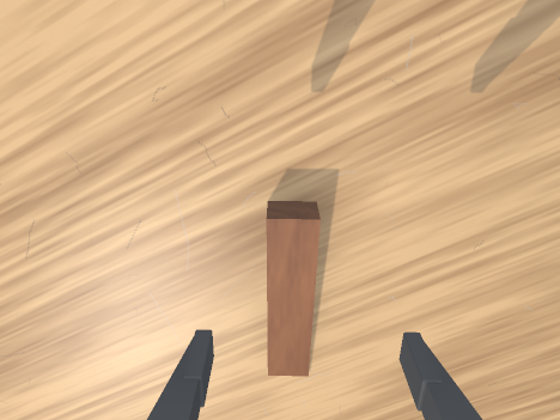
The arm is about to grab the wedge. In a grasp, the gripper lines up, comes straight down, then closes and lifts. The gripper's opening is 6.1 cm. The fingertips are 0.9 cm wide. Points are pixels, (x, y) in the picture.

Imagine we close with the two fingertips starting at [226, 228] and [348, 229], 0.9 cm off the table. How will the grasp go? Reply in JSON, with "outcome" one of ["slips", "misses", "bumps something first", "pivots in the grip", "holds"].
{"outcome": "holds"}
